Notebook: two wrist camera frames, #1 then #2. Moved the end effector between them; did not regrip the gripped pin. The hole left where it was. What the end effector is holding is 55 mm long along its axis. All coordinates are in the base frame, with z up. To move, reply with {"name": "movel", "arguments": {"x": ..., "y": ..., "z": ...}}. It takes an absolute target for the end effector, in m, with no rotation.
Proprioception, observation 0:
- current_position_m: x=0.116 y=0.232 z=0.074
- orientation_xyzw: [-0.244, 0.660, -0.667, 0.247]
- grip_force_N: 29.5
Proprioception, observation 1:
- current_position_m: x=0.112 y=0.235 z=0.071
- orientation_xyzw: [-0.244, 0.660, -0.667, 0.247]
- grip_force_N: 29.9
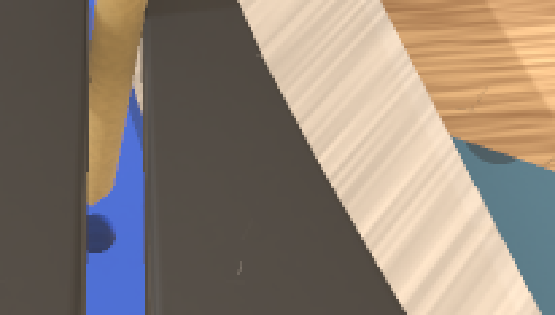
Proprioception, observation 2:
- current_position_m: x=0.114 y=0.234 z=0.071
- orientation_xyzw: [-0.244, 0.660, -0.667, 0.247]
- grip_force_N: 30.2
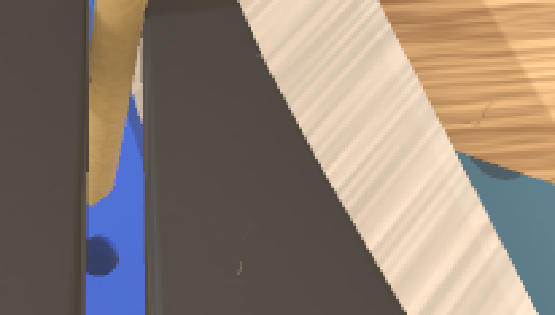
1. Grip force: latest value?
30.2 N
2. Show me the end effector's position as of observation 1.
x=0.112 y=0.235 z=0.071
